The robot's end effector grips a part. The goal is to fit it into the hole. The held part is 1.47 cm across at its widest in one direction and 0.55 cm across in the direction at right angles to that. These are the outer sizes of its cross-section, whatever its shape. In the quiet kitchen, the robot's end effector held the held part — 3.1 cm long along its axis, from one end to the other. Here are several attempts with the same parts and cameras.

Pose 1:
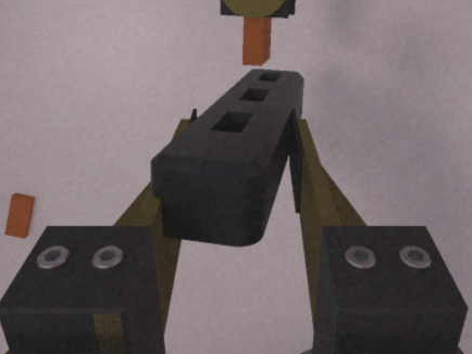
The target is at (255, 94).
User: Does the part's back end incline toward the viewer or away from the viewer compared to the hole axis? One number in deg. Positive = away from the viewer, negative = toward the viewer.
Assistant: 0

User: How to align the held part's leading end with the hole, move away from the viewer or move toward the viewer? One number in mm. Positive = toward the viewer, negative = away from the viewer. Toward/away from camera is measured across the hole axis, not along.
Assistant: 0
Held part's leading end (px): (256, 61)
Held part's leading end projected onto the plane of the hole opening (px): (255, 94)
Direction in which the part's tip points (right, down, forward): [-0.03, 0.97, 0.24]

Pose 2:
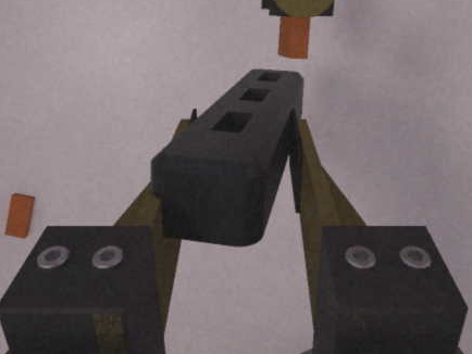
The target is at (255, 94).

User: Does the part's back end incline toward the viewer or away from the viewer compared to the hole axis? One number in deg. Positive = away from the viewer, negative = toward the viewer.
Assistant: 6

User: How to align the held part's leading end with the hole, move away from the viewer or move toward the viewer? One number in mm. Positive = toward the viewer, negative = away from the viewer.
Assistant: 8
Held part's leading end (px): (291, 57)
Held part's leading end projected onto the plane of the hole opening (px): (290, 90)
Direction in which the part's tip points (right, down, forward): [-0.06, 0.99, 0.14]

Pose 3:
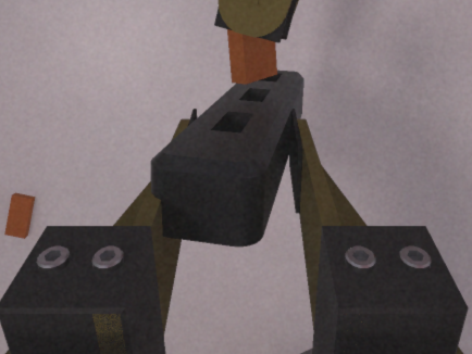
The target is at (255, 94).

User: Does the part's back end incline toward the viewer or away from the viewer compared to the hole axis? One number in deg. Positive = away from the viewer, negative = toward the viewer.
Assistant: 0

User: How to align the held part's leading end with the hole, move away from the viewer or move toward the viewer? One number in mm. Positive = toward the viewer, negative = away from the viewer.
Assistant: 0
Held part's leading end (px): (255, 78)
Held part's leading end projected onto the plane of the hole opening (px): (254, 94)
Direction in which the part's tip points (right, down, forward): [0.07, 0.97, 0.24]

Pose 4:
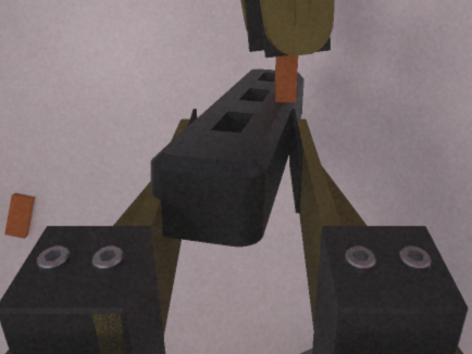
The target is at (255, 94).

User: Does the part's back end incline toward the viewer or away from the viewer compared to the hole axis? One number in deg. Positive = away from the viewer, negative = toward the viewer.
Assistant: 0

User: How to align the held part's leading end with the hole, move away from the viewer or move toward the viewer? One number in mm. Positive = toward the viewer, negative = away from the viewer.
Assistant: -1
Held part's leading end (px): (284, 96)
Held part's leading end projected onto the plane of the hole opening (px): (284, 96)
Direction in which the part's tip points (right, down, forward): [-0.03, 0.97, 0.24]

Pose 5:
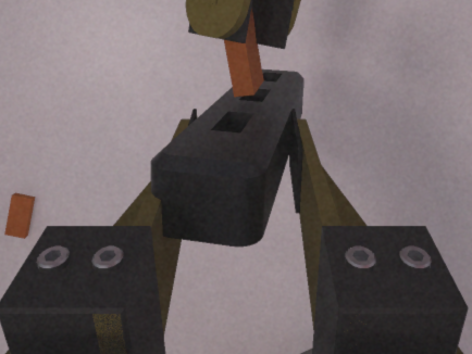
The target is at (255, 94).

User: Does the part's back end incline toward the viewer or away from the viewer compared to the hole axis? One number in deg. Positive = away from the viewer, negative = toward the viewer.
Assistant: -1

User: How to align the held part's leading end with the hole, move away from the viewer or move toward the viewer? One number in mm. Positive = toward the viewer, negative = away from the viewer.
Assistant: -7
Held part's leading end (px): (249, 88)
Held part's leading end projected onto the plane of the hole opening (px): (249, 100)
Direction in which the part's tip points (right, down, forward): [0.16, 0.95, 0.25]

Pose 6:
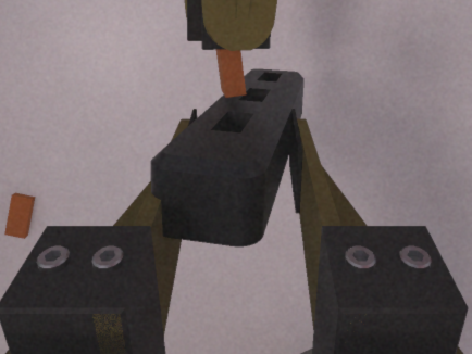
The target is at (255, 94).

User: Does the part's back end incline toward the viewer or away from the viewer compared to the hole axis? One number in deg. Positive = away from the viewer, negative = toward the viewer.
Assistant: 5

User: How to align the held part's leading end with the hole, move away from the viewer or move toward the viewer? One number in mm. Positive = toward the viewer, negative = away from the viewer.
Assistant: -6
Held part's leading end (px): (233, 92)
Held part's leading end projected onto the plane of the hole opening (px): (233, 99)
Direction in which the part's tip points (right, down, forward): [0.12, 0.98, 0.16]

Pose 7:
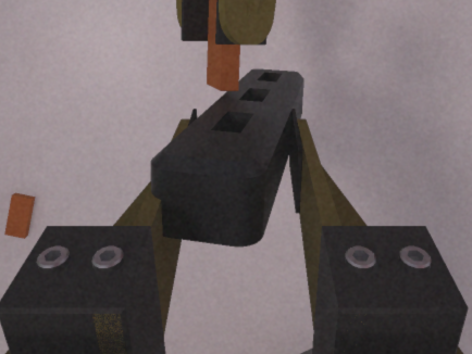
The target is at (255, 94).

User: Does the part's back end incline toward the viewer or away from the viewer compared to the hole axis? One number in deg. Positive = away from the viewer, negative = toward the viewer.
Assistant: 5

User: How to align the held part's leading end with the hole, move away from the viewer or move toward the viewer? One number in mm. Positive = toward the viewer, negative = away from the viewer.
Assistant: 3
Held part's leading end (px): (221, 87)
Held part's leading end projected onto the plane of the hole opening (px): (221, 91)
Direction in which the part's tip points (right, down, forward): [-0.05, 0.99, 0.15]
